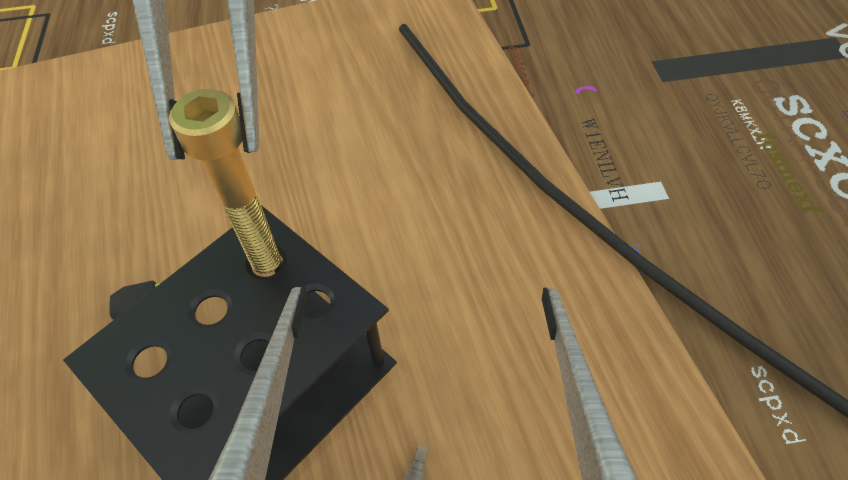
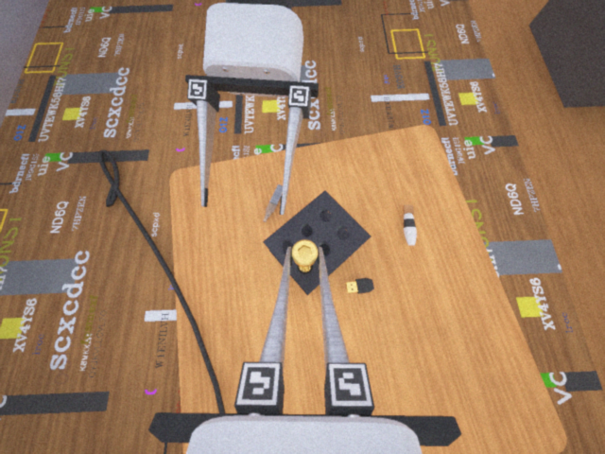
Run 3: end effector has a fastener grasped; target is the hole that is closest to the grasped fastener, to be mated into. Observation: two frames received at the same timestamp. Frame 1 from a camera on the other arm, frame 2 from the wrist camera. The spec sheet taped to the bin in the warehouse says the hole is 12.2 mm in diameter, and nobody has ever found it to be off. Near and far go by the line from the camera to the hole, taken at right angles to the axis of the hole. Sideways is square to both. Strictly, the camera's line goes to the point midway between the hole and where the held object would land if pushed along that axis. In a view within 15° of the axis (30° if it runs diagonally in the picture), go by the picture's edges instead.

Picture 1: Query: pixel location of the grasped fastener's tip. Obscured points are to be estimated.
(266, 261)
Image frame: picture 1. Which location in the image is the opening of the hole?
(266, 261)
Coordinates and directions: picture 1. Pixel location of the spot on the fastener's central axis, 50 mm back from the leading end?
(230, 178)
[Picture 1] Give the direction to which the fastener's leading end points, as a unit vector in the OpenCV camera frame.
[0.03, 0.57, 0.82]
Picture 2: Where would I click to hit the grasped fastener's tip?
(305, 266)
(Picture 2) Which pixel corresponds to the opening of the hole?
(305, 266)
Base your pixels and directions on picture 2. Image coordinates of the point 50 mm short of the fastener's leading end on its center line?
(304, 258)
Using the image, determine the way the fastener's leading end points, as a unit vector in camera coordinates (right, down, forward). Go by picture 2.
[0.01, 0.28, 0.96]
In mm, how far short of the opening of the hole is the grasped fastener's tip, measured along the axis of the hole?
0.2 mm
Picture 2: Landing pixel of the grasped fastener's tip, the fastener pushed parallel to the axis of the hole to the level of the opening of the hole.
(305, 266)
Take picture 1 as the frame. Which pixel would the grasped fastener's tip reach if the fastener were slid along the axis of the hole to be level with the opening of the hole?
(266, 261)
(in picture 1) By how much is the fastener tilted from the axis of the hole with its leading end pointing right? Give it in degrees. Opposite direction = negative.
-0.2
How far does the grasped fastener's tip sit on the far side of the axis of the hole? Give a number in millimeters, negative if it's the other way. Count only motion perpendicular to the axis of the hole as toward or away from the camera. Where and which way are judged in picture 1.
0.0
